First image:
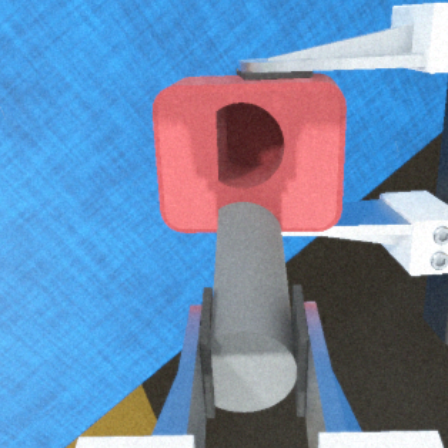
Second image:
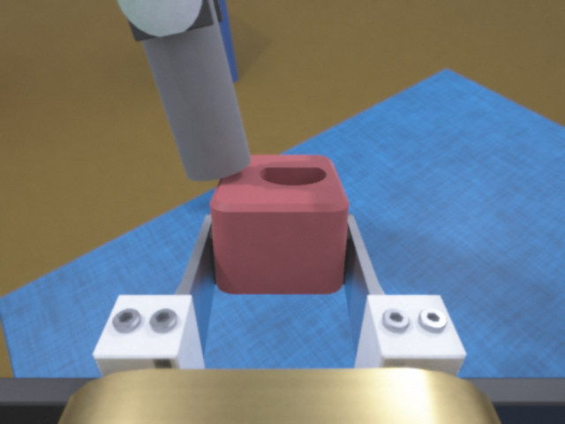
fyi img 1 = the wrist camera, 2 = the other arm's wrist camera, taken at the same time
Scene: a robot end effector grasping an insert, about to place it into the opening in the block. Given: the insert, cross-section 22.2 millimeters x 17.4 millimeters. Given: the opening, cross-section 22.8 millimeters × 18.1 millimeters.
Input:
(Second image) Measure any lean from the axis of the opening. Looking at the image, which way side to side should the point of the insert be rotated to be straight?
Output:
Left
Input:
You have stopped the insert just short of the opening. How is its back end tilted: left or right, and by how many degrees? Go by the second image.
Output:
Left, 11°
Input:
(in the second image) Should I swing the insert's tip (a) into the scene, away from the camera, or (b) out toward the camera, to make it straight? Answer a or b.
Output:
b
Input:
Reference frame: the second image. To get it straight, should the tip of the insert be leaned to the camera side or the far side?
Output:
Lean it 3° to the camera side.
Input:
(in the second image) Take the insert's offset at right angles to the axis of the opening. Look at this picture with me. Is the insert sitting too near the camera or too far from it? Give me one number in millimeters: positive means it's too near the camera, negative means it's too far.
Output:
-1.8 mm
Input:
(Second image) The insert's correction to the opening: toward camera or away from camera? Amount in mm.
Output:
Toward camera, 1.8 mm.
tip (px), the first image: (242, 237)
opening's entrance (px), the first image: (241, 146)
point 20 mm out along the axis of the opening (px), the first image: (235, 162)
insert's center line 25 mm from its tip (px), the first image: (242, 286)
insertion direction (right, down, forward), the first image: [0.09, -0.42, 0.90]
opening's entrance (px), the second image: (292, 173)
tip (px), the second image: (218, 166)
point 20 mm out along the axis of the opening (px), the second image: (293, 113)
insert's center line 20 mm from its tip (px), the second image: (202, 107)
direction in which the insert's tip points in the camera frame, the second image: [0.19, 0.86, 0.47]
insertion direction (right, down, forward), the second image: [0.00, 0.91, 0.42]
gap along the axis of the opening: 2.4 mm
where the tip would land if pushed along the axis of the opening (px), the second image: (219, 173)
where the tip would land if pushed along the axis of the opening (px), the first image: (243, 235)
